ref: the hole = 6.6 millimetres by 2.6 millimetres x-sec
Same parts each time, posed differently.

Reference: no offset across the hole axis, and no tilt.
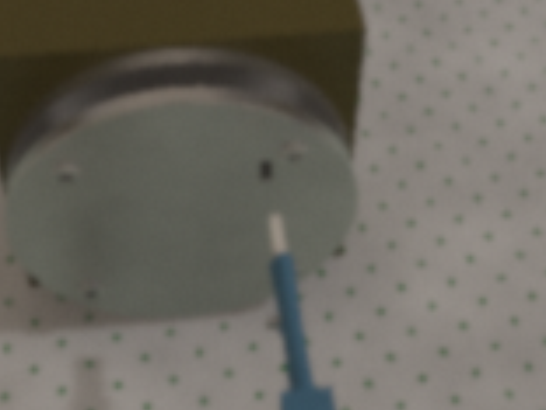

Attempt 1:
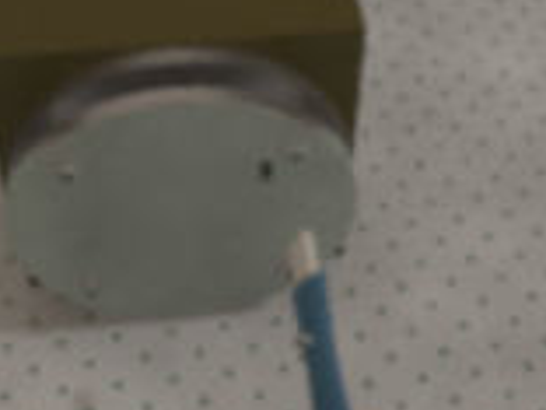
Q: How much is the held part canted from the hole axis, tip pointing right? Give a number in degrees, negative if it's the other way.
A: 0.0
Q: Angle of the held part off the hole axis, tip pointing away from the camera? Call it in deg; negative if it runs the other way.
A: 0.0
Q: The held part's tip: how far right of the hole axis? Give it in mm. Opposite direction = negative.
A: 4.7
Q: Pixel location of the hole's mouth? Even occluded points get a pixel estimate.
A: (266, 170)
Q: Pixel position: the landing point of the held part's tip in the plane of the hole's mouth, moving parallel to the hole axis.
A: (283, 149)

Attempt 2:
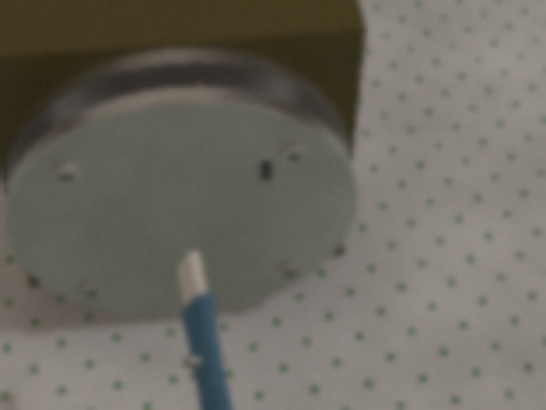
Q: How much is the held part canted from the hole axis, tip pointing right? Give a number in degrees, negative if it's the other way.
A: -4.1
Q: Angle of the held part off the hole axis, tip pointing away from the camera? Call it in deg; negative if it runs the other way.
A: -1.2
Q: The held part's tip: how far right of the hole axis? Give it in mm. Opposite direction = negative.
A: -19.7
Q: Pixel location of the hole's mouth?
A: (266, 170)
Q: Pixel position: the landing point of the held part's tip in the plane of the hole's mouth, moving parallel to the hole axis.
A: (180, 179)

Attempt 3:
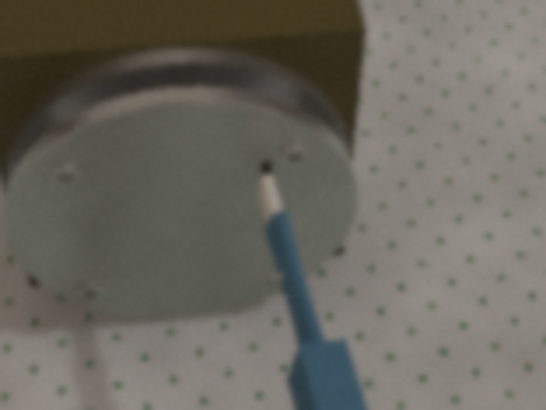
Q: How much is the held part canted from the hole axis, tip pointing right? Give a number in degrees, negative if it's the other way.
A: -5.8
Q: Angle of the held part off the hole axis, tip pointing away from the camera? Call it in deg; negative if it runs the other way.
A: -3.9
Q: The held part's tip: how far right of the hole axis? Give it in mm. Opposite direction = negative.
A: -0.8
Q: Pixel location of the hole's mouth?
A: (266, 170)
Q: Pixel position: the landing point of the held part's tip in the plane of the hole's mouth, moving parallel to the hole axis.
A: (262, 166)

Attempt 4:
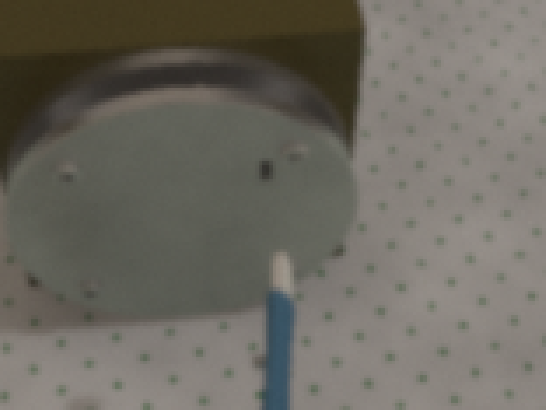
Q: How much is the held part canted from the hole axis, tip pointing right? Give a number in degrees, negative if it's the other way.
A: 9.2
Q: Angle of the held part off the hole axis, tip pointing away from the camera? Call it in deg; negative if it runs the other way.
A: 7.5
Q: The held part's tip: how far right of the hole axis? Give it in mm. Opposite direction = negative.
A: 0.5
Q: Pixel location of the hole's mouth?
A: (266, 170)
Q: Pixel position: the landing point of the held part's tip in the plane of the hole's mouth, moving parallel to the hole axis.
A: (268, 167)

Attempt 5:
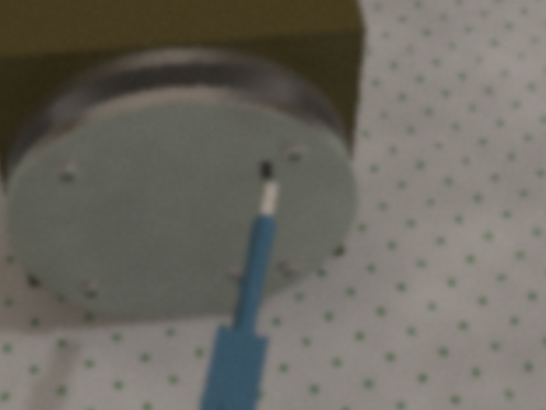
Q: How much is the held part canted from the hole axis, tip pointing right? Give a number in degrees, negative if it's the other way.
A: 14.3
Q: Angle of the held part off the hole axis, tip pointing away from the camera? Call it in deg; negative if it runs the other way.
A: 9.8
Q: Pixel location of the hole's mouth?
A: (266, 170)
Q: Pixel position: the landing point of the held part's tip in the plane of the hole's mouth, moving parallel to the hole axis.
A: (264, 157)
